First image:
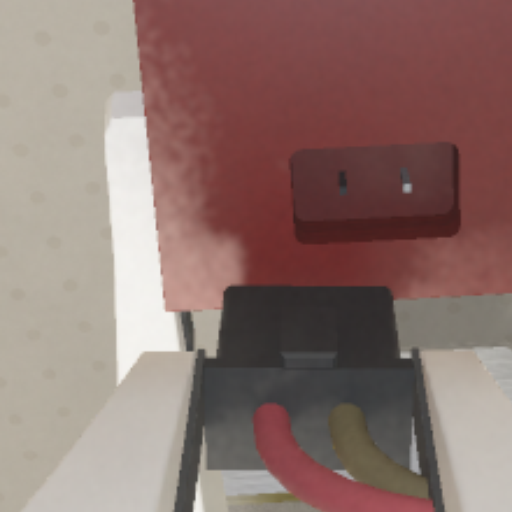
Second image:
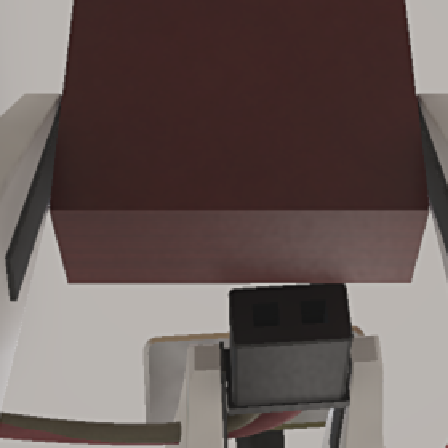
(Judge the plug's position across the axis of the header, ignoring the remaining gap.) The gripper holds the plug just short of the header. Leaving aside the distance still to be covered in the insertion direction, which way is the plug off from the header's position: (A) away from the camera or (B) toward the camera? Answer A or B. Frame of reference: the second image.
B
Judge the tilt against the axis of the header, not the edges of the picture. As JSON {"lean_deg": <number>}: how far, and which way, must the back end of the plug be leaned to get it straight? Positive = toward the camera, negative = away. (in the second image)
{"lean_deg": -1.9}
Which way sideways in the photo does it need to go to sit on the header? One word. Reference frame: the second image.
left
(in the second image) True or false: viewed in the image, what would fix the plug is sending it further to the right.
False
